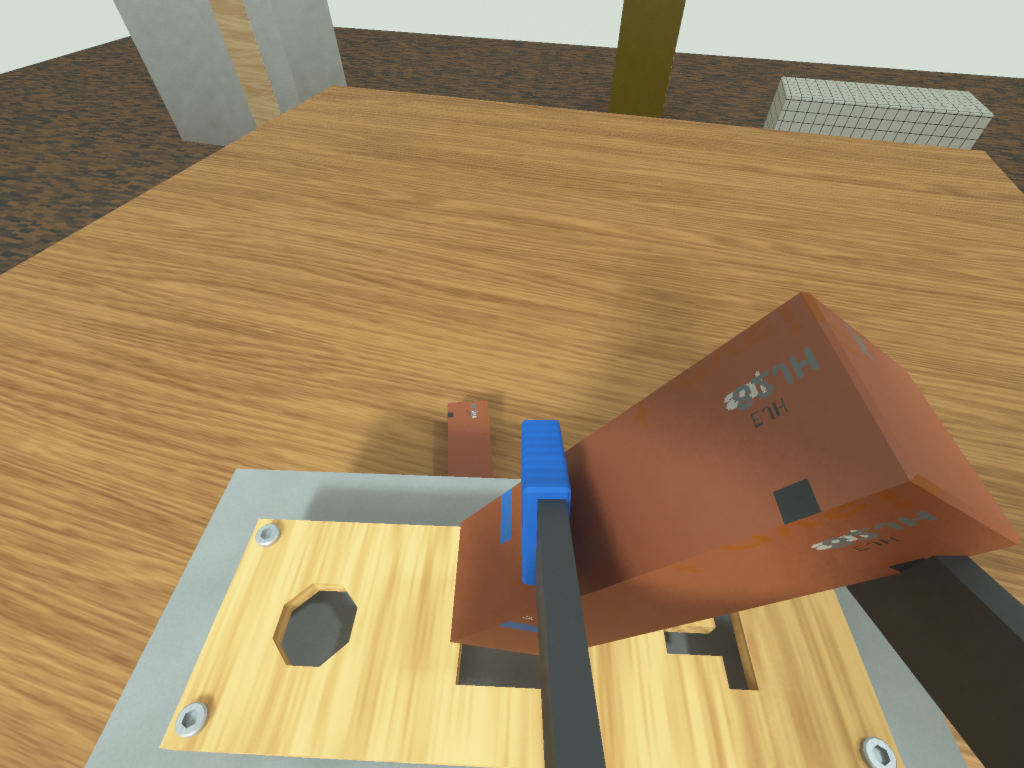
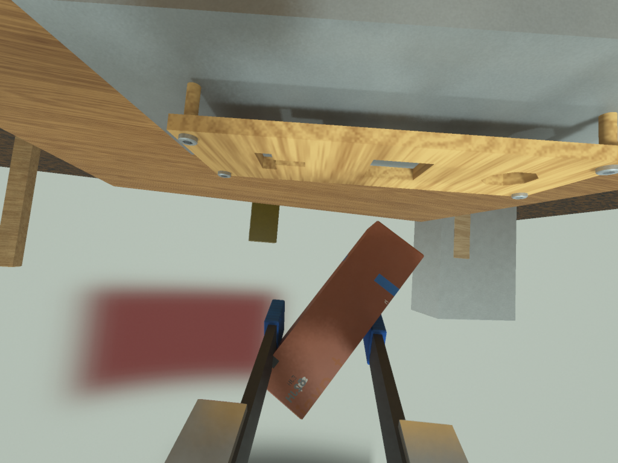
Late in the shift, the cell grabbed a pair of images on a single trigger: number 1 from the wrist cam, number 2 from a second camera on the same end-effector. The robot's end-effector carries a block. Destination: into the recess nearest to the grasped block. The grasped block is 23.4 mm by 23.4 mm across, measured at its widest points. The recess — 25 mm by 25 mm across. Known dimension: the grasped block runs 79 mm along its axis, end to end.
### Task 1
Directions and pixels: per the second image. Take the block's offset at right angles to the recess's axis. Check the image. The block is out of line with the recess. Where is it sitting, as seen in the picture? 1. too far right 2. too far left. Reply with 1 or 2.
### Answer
1

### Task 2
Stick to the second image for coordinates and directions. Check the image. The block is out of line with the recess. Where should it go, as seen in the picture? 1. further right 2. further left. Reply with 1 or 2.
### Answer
2

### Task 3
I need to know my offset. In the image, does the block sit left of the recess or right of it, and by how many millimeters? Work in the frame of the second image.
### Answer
Right of it, 1 mm

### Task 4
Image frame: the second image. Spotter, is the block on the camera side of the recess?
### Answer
No

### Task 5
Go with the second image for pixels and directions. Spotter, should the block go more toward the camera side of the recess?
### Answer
Yes

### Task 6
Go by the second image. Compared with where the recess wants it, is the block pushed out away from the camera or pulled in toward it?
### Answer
Pushed out

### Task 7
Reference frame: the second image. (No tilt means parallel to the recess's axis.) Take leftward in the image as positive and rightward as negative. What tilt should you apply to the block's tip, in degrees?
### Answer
32.3°

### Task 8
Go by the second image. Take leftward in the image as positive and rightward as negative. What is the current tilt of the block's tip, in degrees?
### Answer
-32.3°

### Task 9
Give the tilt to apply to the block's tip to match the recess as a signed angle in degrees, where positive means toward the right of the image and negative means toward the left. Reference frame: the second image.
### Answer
-32.3°

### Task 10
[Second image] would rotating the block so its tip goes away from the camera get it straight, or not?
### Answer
no

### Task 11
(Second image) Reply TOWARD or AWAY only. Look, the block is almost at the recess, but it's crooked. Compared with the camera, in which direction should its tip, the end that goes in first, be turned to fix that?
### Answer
TOWARD

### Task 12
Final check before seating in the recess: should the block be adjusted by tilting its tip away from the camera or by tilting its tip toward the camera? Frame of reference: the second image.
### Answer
It should be adjusted by tilting its tip 11.9° toward the camera.
